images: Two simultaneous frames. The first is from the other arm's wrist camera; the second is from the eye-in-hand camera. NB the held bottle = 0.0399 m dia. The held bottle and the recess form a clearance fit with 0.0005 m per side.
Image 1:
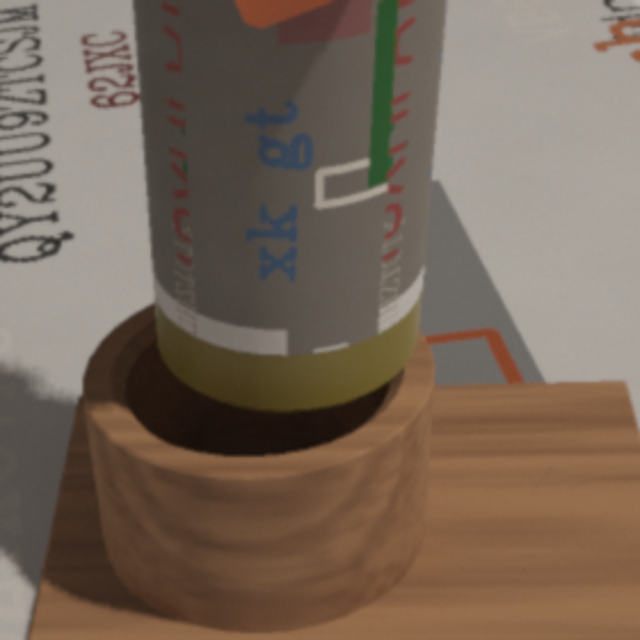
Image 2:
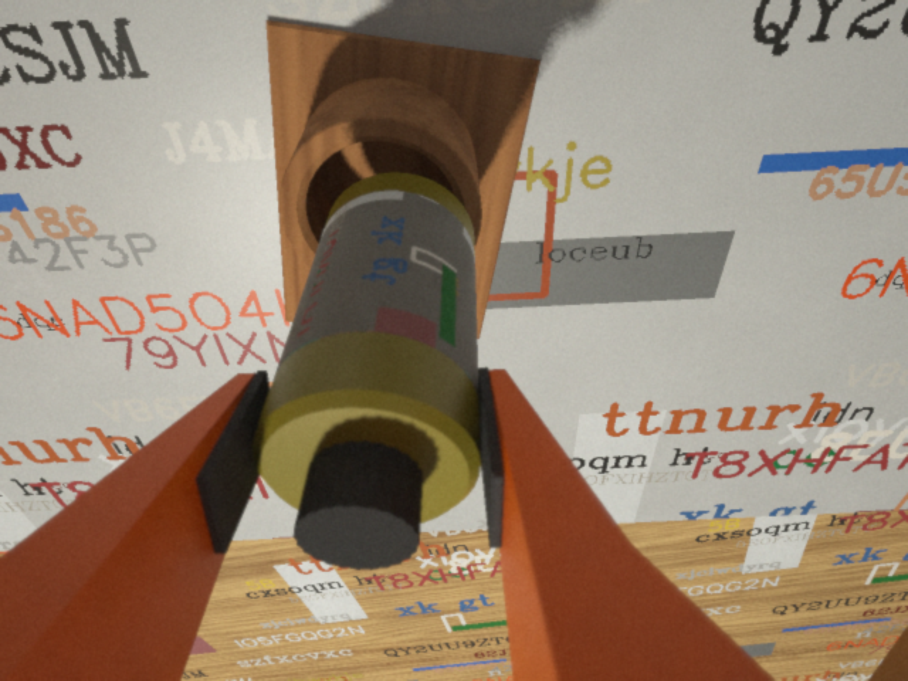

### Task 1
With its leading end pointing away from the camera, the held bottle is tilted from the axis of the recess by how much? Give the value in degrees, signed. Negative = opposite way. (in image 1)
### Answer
2
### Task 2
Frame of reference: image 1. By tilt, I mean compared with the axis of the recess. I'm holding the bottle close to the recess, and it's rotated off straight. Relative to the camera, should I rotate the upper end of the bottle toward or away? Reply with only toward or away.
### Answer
away
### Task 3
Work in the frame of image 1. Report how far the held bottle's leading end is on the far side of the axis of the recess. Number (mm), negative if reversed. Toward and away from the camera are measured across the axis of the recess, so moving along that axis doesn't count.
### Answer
5.4
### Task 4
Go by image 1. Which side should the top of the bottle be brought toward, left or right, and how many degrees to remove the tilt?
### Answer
Left, 2°
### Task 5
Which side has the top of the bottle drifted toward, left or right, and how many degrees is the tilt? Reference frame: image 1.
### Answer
Right, 2°
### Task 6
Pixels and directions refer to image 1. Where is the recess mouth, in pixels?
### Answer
(256, 368)
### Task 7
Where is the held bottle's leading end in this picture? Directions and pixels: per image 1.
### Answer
(286, 341)
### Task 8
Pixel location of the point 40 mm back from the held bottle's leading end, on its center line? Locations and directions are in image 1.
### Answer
(288, 89)
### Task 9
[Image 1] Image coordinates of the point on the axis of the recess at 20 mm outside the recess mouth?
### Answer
(250, 249)
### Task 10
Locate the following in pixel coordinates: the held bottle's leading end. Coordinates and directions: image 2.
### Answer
(401, 237)
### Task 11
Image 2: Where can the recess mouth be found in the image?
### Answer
(381, 218)
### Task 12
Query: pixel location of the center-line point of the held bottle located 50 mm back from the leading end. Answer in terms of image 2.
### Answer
(382, 367)
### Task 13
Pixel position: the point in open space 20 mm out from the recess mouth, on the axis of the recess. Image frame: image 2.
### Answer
(376, 259)
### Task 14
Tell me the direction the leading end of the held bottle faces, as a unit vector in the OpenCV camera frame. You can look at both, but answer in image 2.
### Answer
[0.01, -0.67, 0.74]
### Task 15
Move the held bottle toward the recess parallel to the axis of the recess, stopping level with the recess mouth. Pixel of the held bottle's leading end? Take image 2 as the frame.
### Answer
(401, 235)
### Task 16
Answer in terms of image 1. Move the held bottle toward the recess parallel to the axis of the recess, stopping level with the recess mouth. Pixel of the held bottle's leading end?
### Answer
(286, 346)
